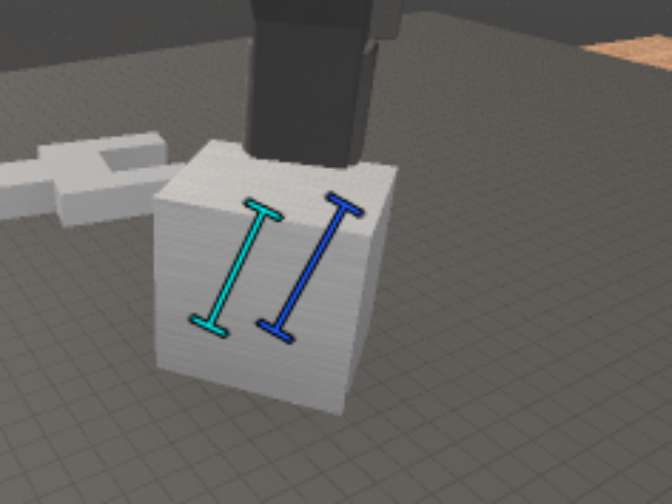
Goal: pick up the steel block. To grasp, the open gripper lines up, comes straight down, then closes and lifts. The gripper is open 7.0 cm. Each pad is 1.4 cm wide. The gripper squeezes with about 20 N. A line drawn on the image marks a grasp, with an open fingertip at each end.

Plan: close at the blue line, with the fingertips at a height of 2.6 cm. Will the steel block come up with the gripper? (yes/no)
yes
